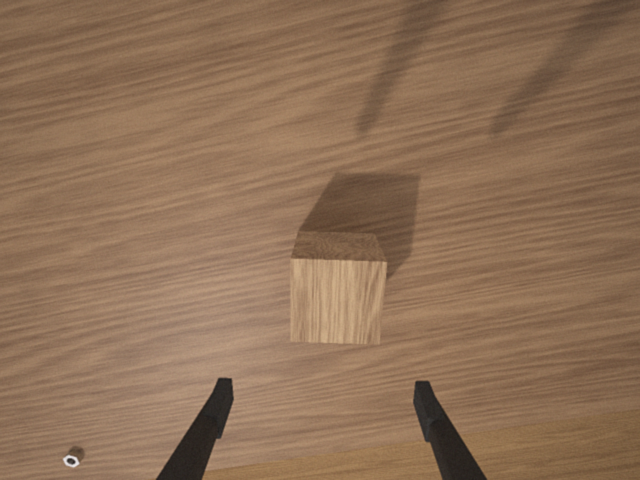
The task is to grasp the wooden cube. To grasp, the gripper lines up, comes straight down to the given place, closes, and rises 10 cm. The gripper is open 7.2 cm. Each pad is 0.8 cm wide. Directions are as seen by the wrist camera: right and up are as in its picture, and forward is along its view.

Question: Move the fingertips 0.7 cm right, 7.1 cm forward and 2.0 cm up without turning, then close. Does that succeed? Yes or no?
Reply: Yes

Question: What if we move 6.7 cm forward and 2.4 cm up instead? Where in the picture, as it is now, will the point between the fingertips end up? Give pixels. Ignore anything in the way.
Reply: (322, 300)

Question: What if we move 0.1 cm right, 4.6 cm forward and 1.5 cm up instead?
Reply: (324, 324)

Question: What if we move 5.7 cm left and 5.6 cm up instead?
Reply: (180, 250)

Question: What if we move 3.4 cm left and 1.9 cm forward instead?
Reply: (248, 372)

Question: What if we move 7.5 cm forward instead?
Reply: (322, 337)

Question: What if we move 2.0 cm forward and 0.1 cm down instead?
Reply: (322, 373)

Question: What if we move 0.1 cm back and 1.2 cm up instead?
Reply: (322, 360)

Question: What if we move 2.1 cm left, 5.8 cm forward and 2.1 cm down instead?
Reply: (284, 383)
